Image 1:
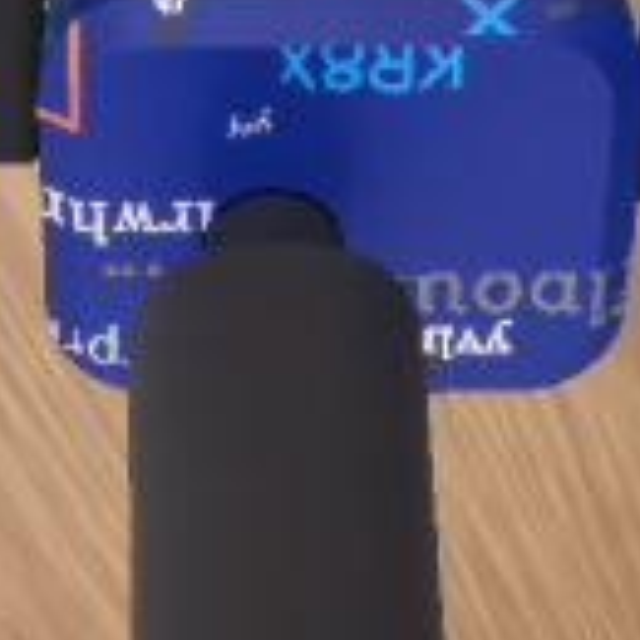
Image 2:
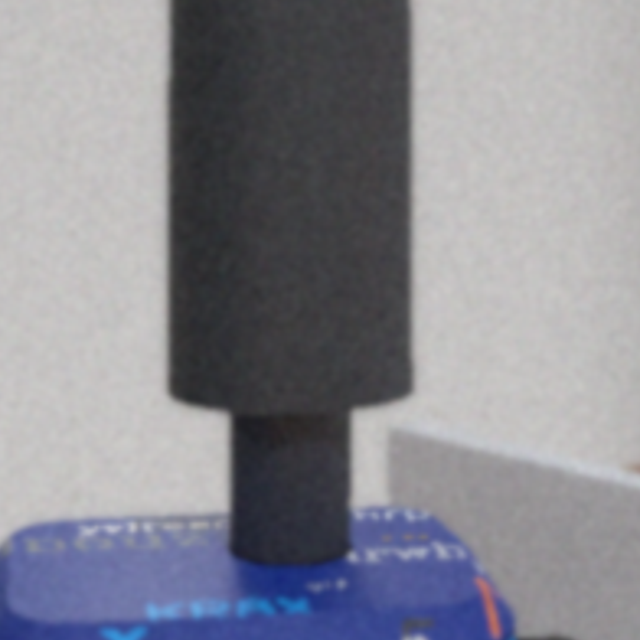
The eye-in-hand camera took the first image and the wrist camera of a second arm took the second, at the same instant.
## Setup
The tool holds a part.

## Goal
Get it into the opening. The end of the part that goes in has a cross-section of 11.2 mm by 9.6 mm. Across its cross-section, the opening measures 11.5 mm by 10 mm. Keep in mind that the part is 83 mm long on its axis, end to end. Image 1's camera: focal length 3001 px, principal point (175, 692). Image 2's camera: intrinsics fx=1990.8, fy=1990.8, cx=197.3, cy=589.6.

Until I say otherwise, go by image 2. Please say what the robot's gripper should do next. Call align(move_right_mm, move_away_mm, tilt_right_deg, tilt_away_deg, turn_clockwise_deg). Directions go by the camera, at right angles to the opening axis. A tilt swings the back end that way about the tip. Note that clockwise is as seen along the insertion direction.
align(0.0, 0.0, 0, 0, 0)
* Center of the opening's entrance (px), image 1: (271, 253)
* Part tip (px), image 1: (272, 255)
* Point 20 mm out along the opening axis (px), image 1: (278, 411)
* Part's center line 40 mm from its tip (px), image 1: (285, 600)
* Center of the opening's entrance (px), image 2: (290, 547)
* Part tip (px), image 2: (290, 545)
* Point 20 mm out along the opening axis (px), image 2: (289, 294)
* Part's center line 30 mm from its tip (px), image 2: (289, 158)
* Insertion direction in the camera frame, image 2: [0.02, 0.94, 0.33]
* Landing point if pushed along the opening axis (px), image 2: (290, 547)
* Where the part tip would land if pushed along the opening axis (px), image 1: (271, 253)
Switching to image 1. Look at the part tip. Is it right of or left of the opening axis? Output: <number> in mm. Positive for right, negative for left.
0
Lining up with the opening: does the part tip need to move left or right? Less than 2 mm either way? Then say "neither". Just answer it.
neither
